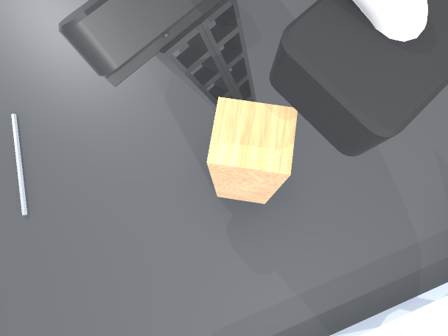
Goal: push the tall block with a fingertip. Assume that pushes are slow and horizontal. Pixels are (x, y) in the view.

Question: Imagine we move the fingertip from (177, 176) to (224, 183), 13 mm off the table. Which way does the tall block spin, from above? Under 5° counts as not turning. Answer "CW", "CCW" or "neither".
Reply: CCW
